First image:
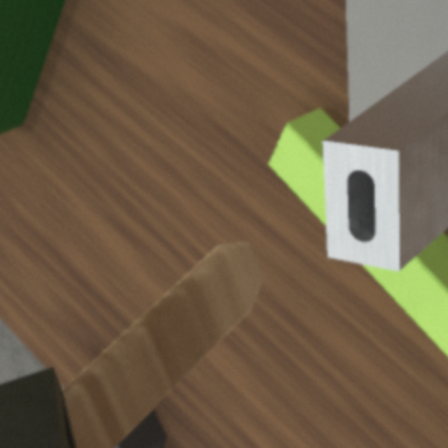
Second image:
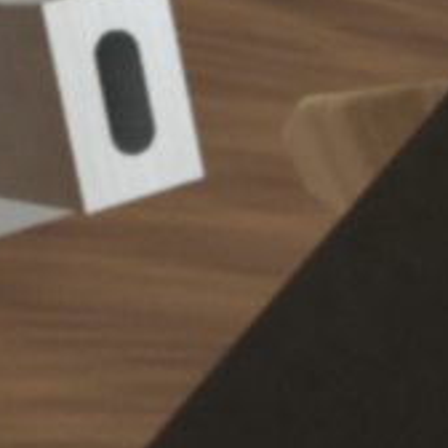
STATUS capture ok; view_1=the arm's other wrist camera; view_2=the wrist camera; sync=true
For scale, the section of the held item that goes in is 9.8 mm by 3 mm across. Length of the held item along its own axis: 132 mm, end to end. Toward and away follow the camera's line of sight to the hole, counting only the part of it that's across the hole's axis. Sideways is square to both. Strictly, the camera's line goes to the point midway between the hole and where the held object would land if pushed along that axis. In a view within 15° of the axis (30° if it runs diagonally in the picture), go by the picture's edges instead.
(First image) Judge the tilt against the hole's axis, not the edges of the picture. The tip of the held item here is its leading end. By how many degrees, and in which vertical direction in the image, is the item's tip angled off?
4° up
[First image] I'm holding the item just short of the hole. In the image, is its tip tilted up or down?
Up
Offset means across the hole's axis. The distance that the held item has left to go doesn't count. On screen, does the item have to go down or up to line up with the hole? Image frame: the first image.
Down
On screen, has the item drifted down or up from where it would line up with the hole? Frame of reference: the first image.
Up
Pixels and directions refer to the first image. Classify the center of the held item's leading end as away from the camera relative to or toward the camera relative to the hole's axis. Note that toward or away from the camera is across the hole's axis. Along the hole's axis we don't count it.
Toward
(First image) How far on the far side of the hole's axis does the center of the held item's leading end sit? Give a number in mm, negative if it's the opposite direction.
-2.6
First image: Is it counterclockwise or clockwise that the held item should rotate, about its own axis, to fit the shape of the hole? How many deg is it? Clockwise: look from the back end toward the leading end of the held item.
Clockwise, 13°
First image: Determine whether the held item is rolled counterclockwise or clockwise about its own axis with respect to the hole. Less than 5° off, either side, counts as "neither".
Counterclockwise
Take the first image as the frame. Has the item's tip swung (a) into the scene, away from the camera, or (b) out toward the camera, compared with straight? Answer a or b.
b
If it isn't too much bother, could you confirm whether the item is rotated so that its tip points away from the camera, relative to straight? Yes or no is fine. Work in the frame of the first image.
No
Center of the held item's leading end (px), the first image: (251, 261)
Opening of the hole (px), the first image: (361, 206)
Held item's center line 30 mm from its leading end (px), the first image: (108, 399)
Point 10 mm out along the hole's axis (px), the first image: (324, 236)
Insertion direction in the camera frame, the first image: [0.66, -0.49, 0.58]
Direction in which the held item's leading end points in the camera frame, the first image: [0.63, -0.58, 0.52]
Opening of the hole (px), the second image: (125, 92)
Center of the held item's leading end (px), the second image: (303, 158)
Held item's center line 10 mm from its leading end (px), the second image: (372, 153)
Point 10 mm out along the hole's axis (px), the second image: (181, 97)
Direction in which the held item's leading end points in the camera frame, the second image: [-0.63, 0.10, 0.77]
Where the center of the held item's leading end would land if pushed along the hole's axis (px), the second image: (138, 139)
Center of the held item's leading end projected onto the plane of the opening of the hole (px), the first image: (358, 178)
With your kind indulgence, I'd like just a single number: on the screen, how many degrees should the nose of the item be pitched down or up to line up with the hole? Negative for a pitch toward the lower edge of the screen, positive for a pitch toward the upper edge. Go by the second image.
+6°
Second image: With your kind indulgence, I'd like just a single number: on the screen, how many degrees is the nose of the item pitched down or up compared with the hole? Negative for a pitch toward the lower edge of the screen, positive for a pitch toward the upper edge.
-6°
